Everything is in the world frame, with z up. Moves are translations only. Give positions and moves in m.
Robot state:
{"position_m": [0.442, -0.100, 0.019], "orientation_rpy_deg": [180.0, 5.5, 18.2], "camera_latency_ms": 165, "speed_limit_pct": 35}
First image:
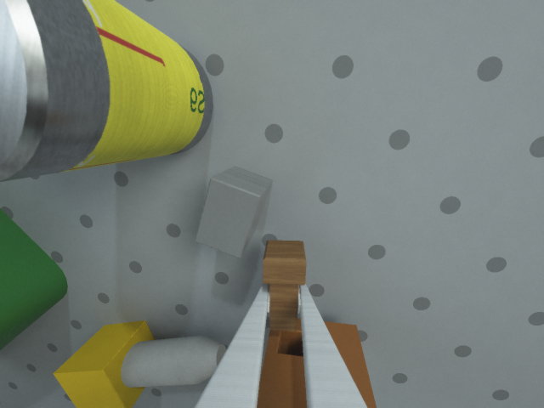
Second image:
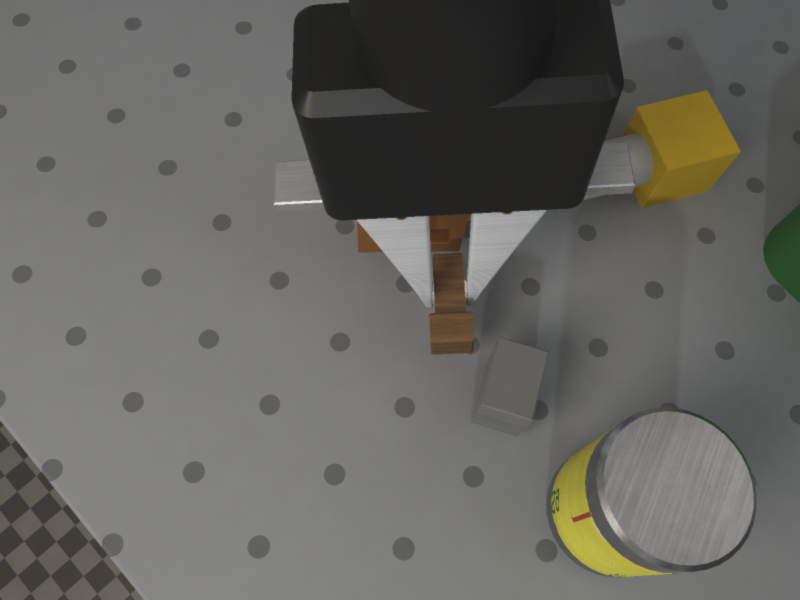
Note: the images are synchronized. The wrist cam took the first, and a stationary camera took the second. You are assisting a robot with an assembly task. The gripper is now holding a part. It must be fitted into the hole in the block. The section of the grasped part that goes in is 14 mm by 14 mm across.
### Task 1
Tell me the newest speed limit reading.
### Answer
35%
